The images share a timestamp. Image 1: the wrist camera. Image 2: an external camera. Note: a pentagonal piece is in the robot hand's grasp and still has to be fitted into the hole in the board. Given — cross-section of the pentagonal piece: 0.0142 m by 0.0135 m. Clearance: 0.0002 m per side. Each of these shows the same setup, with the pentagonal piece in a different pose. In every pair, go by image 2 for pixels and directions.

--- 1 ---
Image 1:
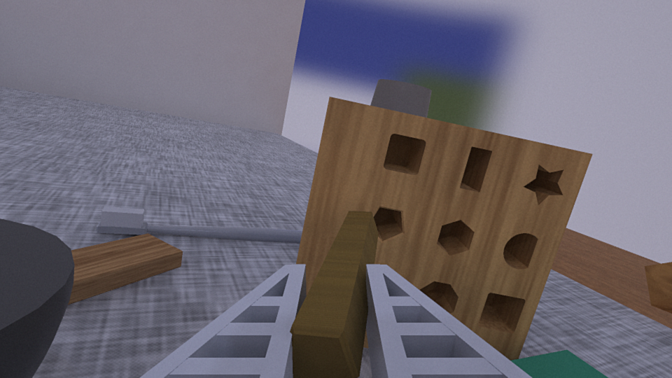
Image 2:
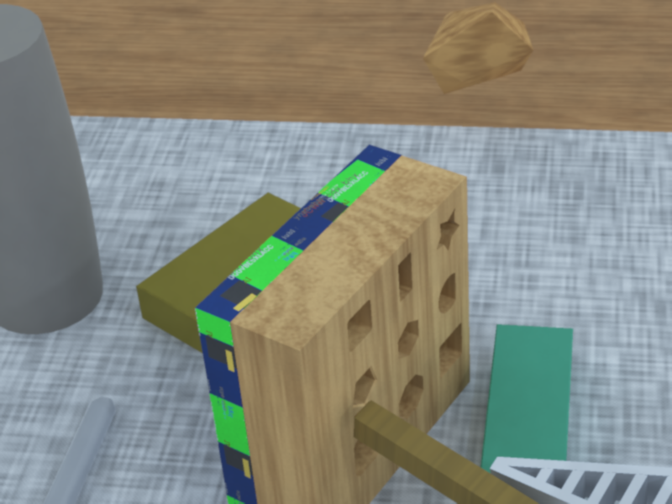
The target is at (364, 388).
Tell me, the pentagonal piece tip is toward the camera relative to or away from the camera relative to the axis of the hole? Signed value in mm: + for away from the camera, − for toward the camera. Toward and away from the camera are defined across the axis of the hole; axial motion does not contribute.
-6.8
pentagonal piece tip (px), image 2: (364, 417)
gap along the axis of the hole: 7.2 mm

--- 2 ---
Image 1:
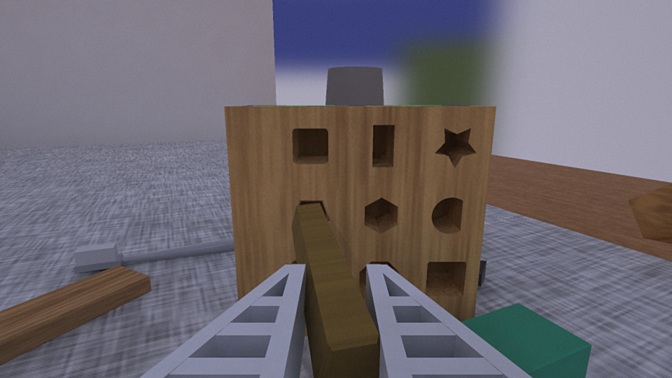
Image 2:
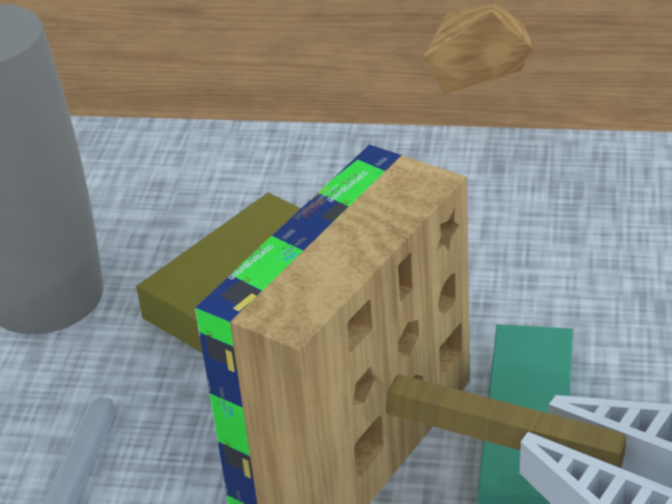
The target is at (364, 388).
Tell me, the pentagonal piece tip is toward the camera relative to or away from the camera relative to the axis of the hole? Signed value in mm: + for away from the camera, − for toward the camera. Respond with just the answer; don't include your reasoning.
-2.1
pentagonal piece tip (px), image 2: (392, 394)
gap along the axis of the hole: 11.4 mm

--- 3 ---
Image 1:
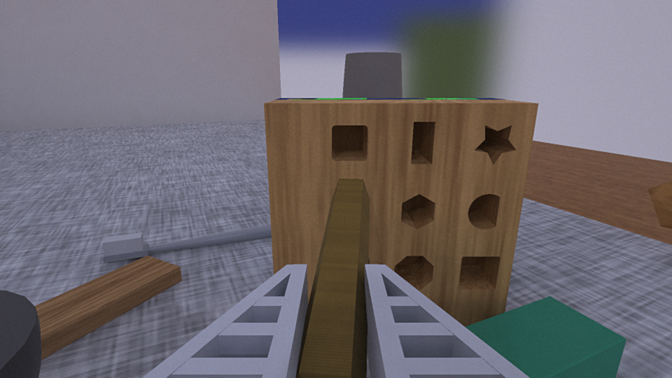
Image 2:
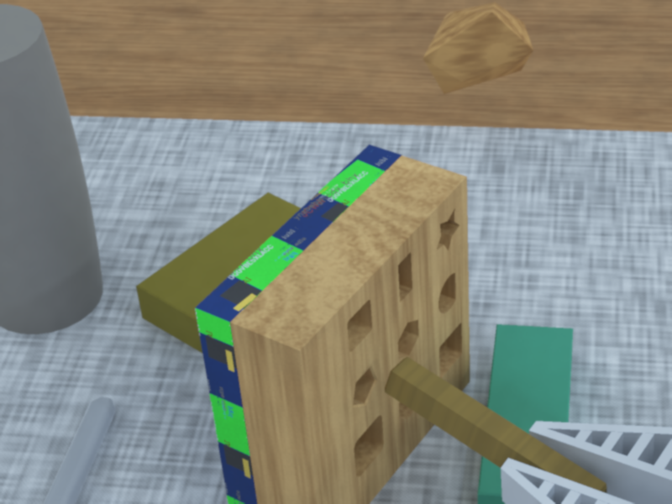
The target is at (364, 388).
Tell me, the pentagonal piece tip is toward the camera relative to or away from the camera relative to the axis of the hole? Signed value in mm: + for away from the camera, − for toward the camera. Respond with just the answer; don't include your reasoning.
-9.7
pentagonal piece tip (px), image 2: (395, 374)
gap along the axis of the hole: 13.3 mm

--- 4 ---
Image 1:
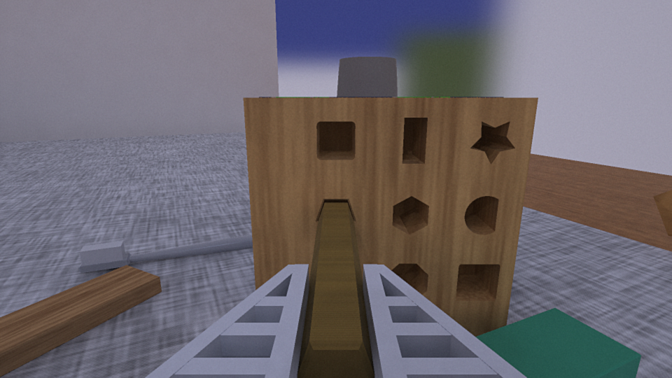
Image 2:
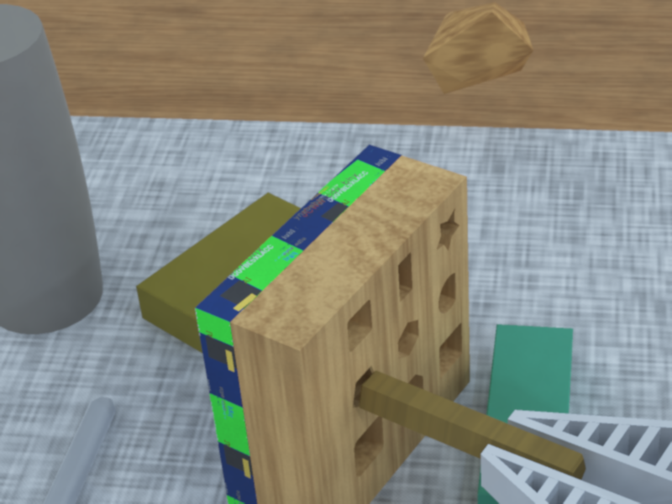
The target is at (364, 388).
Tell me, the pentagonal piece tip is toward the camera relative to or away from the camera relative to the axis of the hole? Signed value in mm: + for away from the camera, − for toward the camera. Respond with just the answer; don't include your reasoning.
0.0
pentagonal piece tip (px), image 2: (367, 389)
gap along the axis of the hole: 1.3 mm

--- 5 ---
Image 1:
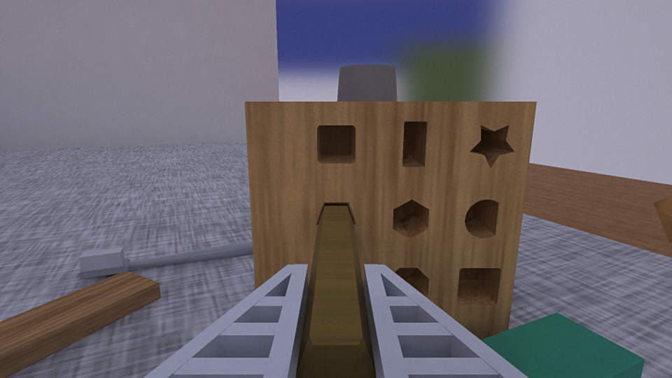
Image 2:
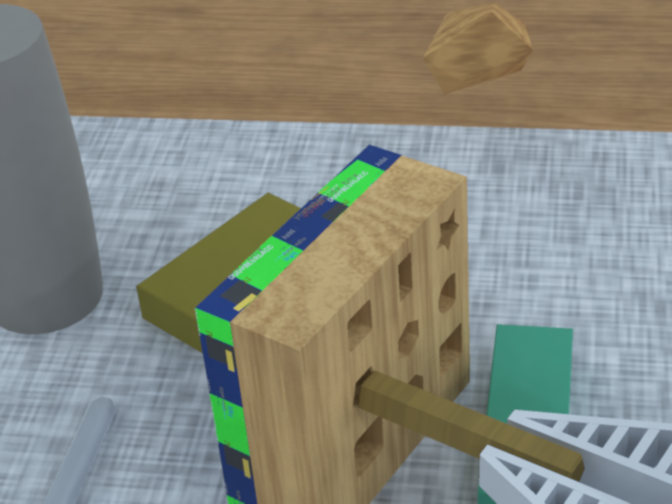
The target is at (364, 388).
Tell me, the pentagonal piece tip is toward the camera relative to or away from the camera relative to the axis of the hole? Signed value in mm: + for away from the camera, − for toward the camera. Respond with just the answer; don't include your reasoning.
0.0
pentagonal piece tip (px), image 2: (366, 389)
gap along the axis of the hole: 1.0 mm
